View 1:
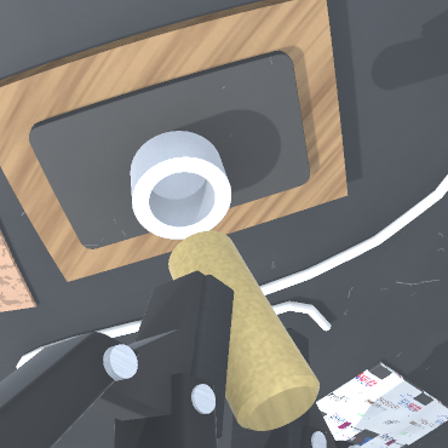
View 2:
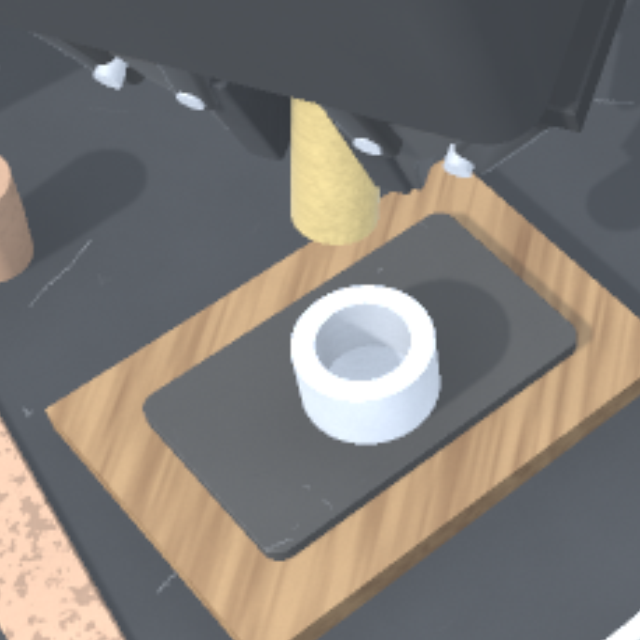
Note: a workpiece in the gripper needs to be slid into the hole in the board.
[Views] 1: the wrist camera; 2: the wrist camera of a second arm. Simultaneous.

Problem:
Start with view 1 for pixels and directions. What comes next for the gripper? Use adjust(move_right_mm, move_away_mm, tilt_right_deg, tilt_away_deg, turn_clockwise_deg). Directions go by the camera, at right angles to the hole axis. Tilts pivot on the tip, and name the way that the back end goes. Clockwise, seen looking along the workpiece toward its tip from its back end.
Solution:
adjust(-1.4, 5.8, -9, -1, 0)
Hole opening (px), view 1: (182, 200)
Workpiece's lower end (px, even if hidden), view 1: (200, 254)
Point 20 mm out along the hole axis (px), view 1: (192, 247)
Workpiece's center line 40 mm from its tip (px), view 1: (275, 396)
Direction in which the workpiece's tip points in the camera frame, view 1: [-0.45, -0.49, 0.75]
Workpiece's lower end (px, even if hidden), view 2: (334, 219)
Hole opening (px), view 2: (362, 341)
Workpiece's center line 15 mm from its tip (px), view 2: (336, 157)
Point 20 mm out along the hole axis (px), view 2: (351, 276)
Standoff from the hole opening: 29.6 mm
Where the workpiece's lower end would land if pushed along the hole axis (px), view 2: (353, 319)
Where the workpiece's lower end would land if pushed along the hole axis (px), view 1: (183, 182)
